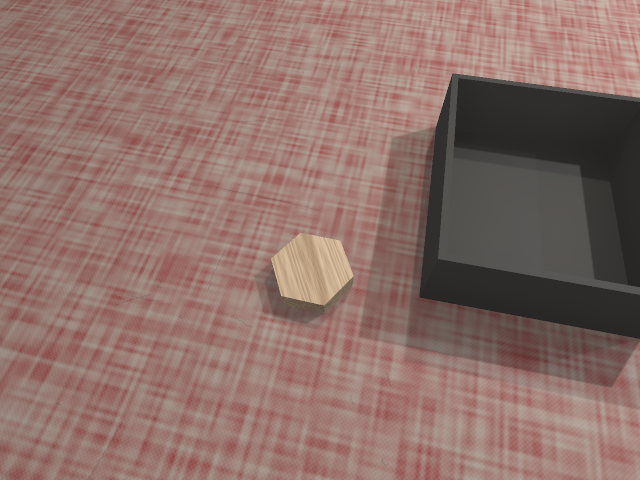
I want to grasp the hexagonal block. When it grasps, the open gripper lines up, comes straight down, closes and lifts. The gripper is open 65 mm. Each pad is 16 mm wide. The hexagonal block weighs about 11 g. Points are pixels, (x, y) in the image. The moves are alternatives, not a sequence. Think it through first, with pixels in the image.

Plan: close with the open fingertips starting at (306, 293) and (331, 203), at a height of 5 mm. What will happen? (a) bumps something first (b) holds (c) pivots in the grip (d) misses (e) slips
Way in: a finger hits the hexagonal block at (318, 301).
Answer: a

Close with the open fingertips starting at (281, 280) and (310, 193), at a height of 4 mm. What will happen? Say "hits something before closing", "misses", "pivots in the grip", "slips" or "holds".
Way in: a finger hits the hexagonal block at (292, 288).
Answer: hits something before closing
